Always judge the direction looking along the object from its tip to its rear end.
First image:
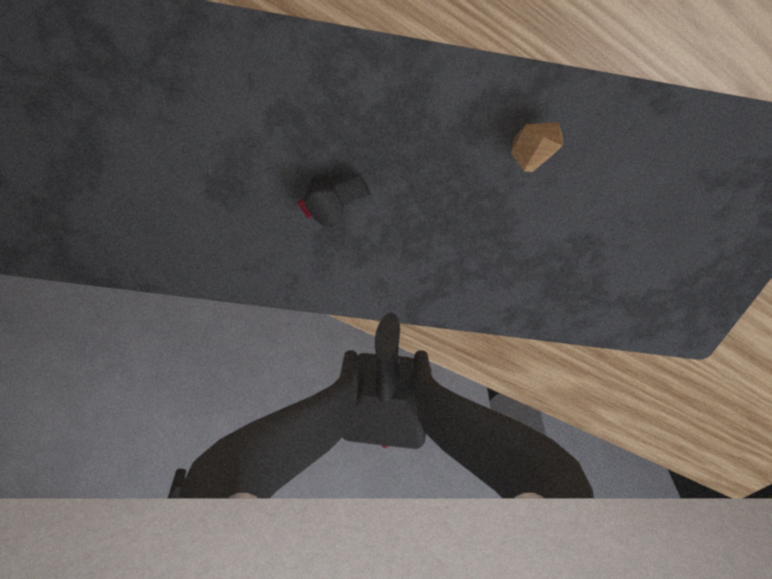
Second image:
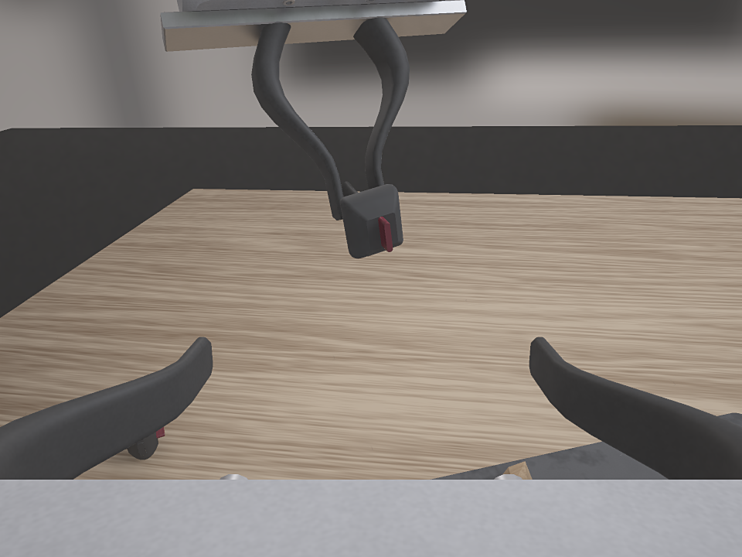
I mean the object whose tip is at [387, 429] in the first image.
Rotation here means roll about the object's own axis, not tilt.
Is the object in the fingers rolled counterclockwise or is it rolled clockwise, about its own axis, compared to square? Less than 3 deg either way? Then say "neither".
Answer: Counterclockwise
